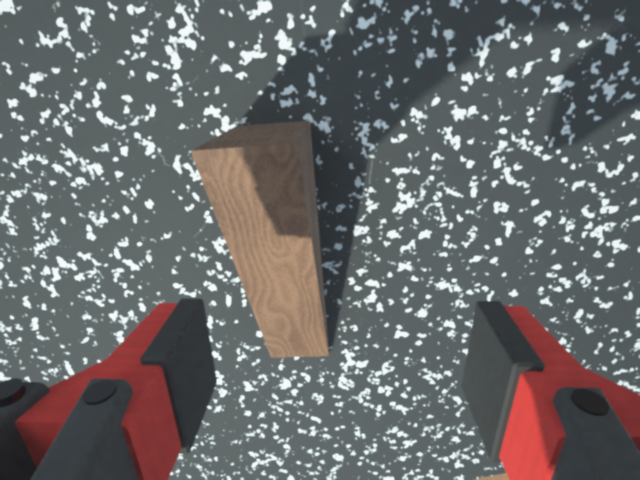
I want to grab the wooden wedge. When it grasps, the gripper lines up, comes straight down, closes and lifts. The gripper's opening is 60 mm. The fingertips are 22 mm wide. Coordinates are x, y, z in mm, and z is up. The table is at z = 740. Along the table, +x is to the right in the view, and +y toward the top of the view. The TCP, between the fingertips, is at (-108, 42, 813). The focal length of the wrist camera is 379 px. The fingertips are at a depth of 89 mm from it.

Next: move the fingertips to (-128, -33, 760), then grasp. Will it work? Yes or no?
No

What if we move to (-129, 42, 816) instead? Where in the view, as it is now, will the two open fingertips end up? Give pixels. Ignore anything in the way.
(116, 348) and (374, 351)

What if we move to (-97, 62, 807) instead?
(253, 259) and (522, 260)
